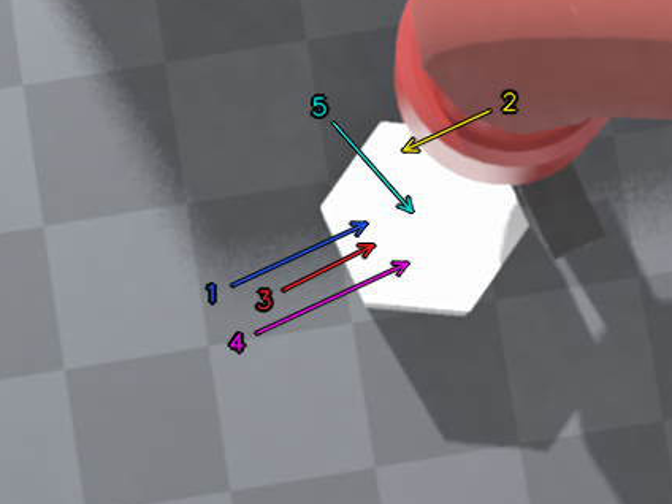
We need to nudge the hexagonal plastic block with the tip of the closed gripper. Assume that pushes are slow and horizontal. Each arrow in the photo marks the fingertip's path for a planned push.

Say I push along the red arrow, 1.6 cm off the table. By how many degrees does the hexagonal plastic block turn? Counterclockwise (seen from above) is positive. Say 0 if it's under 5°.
0
